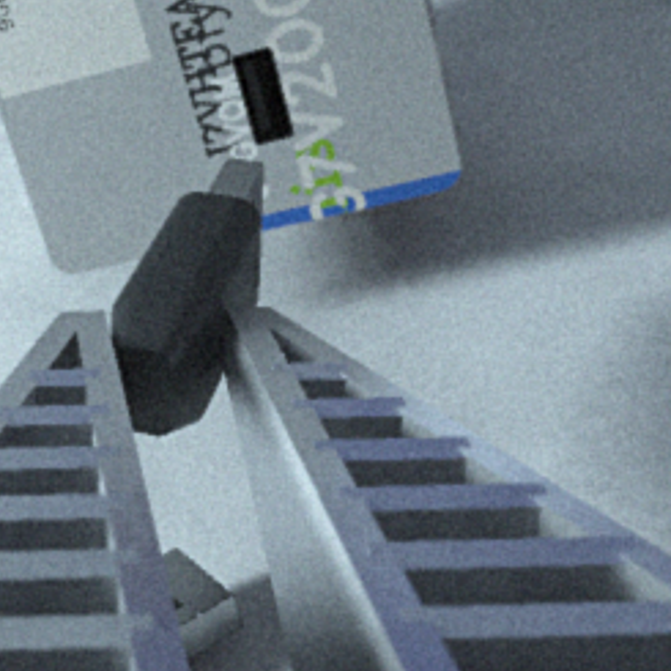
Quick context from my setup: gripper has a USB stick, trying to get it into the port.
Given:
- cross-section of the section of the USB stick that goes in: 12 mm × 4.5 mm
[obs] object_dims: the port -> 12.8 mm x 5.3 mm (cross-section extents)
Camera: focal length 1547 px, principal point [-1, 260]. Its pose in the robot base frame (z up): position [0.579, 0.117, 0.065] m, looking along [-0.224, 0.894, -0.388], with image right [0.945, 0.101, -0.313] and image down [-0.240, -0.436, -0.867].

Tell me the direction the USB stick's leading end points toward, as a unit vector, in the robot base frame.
[0.29, 0.96, 0.00]

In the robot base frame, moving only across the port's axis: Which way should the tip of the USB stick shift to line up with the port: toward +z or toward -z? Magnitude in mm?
+z, 5 mm

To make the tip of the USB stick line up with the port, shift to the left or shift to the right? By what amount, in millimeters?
Right, 2 mm

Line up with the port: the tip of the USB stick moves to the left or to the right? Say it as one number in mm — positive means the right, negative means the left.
2

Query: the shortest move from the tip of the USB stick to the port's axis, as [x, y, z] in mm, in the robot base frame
[3.5, -0.2, 4.8]

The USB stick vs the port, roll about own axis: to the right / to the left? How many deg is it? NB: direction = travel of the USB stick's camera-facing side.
Right, 17°

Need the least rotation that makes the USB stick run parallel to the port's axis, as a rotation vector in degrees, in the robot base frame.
[0, 0, 14]

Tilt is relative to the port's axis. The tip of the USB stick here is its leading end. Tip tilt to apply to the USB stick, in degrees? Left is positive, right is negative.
+14°

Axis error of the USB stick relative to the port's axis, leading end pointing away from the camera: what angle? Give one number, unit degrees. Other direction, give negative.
-3

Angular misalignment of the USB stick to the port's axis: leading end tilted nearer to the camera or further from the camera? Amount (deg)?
Nearer, 3°

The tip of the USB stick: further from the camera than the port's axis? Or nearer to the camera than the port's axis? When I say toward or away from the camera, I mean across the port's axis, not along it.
Further

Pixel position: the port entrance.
[263, 96]

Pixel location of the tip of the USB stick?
[244, 203]

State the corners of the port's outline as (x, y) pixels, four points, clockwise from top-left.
[230, 56], [271, 45], [295, 136], [255, 146]

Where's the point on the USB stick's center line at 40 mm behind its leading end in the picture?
[142, 389]

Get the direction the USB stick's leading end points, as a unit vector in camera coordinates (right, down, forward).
[0.37, -0.48, 0.79]

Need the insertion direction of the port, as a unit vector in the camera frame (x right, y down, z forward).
[0.15, -0.45, 0.88]

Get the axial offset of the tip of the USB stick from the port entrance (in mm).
21 mm

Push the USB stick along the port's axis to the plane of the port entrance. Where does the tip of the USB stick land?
[245, 137]

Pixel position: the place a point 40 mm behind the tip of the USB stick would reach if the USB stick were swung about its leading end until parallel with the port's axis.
[241, 377]

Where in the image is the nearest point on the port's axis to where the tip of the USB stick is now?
[263, 160]

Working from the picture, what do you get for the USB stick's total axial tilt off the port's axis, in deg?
14°
